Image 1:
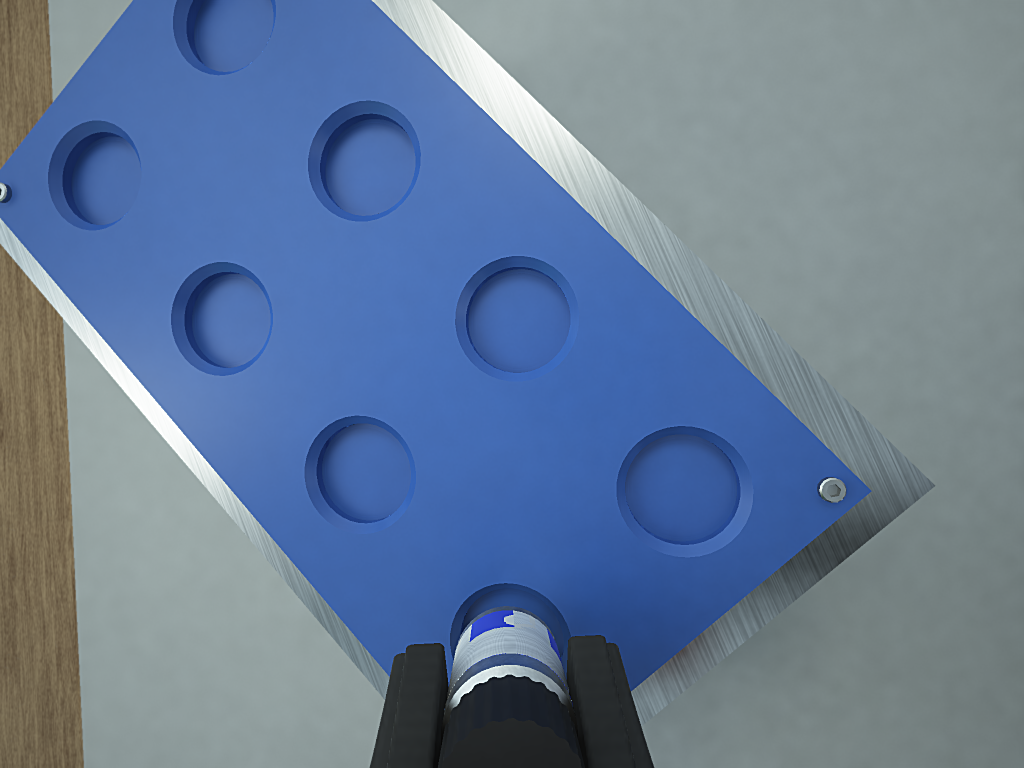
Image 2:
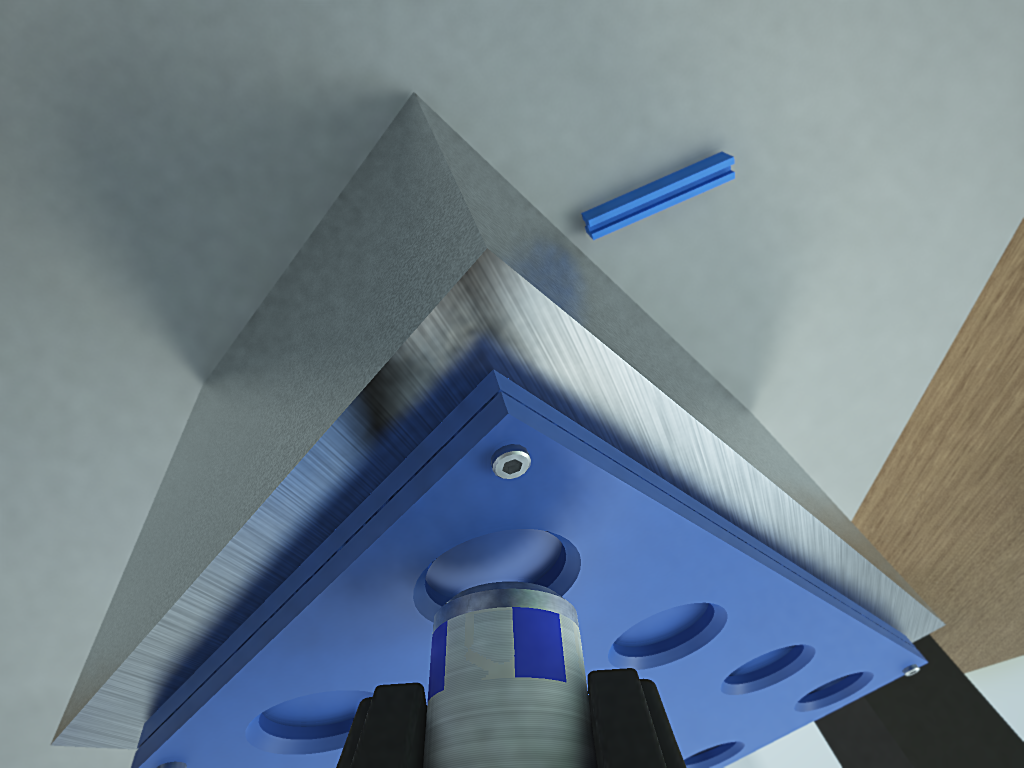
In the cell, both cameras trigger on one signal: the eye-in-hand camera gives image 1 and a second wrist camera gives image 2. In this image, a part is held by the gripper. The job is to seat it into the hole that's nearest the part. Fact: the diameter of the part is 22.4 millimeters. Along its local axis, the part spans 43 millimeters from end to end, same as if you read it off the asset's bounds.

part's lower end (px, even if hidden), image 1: (506,655)
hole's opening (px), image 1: (510,645)
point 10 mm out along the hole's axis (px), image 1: (502,670)
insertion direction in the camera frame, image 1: [0.16, -0.01, 0.99]
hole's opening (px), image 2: (499,583)
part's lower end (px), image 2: (505,608)
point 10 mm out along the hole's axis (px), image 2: (513,643)
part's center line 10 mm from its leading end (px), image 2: (507,677)
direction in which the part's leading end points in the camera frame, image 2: [-0.04, -0.69, 0.73]
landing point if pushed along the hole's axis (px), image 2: (499,583)
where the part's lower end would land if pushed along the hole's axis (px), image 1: (509,645)
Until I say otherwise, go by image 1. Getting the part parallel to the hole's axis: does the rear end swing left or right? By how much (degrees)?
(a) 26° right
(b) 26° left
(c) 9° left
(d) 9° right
c
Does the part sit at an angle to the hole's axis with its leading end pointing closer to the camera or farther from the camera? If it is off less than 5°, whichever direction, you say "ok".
farther
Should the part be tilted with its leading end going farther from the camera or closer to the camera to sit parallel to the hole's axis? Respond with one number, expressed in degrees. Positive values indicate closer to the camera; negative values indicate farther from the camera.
8
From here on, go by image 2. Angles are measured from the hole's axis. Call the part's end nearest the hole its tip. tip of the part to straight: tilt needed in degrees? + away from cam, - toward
+5°
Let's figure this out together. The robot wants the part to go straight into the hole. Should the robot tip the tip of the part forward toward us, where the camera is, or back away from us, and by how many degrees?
Back away from us, 5 degrees.
